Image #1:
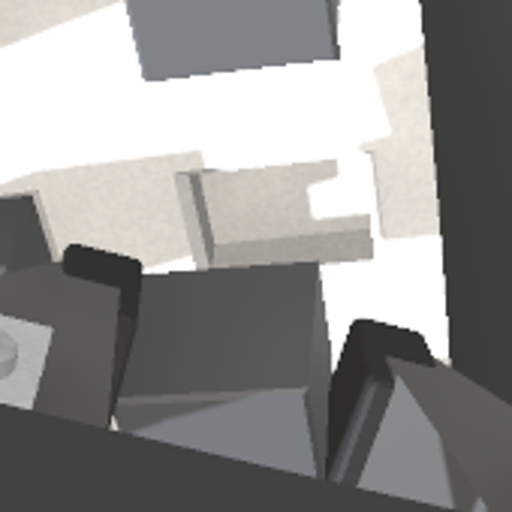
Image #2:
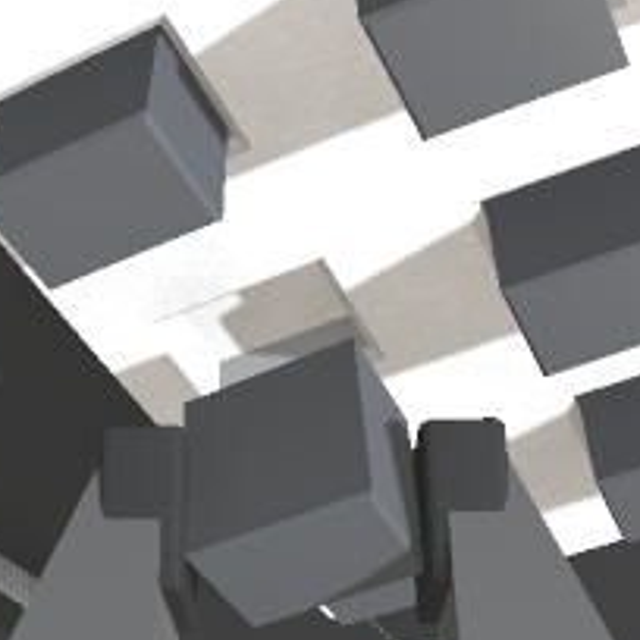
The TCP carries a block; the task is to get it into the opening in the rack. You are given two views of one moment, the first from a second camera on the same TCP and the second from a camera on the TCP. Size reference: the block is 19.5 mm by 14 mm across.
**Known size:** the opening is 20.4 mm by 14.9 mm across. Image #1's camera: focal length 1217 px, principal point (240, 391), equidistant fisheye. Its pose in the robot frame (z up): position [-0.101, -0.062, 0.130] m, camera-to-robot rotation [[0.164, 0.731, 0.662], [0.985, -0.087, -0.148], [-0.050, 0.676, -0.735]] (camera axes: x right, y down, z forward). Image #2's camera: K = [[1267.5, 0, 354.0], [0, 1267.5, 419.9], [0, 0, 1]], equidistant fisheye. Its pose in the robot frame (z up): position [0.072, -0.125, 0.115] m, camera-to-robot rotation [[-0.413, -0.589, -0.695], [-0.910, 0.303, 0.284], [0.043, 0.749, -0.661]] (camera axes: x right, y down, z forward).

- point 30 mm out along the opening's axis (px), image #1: (276, 397)

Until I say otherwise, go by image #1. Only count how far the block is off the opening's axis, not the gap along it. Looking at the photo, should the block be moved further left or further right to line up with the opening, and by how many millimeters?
Further right, 4 mm

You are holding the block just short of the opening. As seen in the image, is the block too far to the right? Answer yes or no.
No

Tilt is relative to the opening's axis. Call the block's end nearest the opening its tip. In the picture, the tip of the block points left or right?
right

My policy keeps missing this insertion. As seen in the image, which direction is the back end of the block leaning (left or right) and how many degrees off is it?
Left, 3 degrees
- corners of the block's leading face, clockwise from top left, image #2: (190, 400), (350, 338), (399, 415), (248, 470)
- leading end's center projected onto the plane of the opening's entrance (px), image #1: (245, 243)
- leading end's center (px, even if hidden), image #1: (239, 314)
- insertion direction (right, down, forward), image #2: [-0.04, -0.75, 0.66]
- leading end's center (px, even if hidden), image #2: (296, 408)
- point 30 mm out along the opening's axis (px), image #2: (263, 557)
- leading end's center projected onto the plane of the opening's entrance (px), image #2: (295, 318)
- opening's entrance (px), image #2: (264, 343)
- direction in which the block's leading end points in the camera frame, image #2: [-0.09, -0.73, 0.67]
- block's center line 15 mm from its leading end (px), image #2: (305, 519)

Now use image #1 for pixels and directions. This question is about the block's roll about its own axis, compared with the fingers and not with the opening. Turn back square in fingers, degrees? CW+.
+25°

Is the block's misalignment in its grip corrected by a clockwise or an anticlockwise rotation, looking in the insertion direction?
Clockwise
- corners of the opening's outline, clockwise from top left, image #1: (187, 181), (362, 162), (375, 266), (210, 282)

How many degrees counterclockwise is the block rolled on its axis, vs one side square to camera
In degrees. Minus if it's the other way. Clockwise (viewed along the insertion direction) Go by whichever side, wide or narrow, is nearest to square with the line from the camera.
16
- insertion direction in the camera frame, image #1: [0.05, -0.68, 0.73]
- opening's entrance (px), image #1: (283, 224)

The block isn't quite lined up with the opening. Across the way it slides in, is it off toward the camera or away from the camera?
away

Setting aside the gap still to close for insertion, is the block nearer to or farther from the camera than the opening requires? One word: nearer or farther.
farther

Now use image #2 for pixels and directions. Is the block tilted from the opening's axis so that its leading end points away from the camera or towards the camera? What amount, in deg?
1° away

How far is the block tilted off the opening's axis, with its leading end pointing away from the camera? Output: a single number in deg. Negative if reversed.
1
